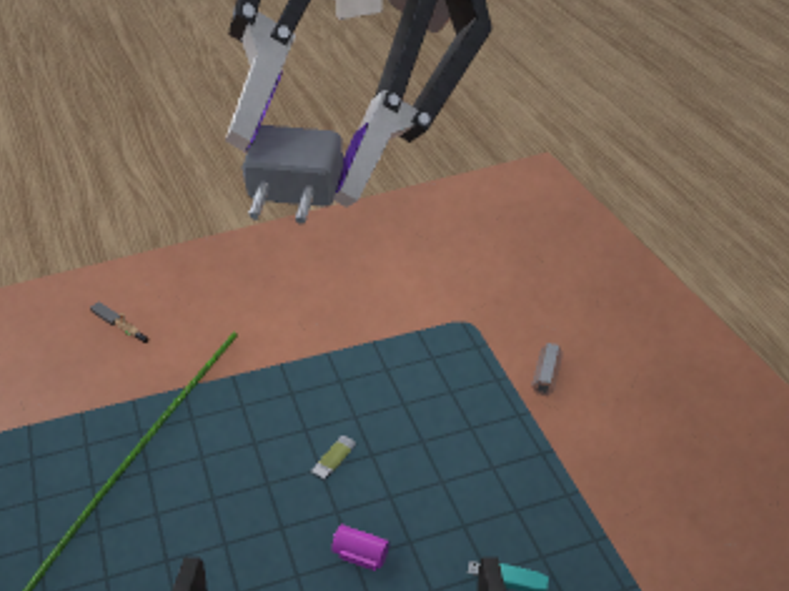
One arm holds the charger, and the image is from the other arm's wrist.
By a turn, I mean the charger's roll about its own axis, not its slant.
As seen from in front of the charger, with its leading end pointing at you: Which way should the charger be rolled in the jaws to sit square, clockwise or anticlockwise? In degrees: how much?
Clockwise, 30°
